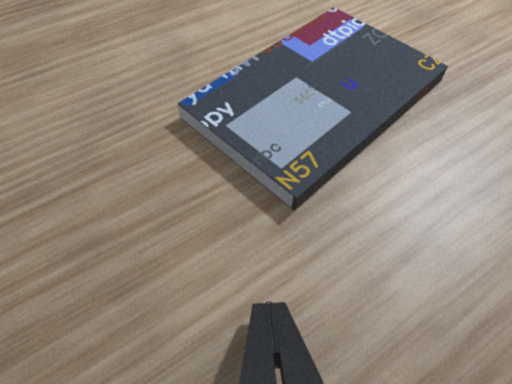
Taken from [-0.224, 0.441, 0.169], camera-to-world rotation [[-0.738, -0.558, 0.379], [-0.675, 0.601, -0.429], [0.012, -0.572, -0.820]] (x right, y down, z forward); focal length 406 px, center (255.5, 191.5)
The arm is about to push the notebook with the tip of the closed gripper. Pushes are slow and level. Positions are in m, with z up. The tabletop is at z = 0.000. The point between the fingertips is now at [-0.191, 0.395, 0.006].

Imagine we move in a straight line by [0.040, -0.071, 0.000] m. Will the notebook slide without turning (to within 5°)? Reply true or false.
true
